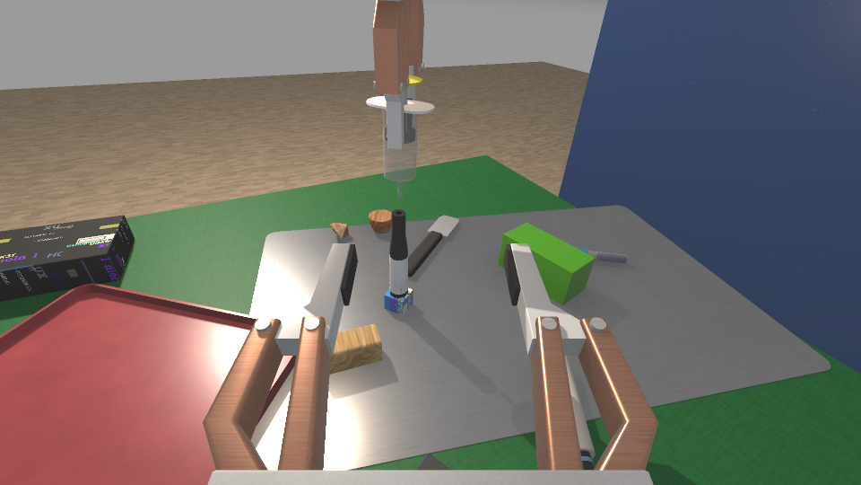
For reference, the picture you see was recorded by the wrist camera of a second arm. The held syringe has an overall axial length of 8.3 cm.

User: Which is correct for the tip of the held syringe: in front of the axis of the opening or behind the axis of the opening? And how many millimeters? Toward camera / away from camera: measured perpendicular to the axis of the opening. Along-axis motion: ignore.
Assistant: Behind, 4 mm
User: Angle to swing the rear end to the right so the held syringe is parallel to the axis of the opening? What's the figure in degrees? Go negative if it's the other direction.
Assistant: 0
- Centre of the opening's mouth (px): (398, 212)
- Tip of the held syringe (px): (399, 198)
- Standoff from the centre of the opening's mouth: 10 mm
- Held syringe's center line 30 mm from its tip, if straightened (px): (399, 159)
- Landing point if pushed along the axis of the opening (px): (399, 210)
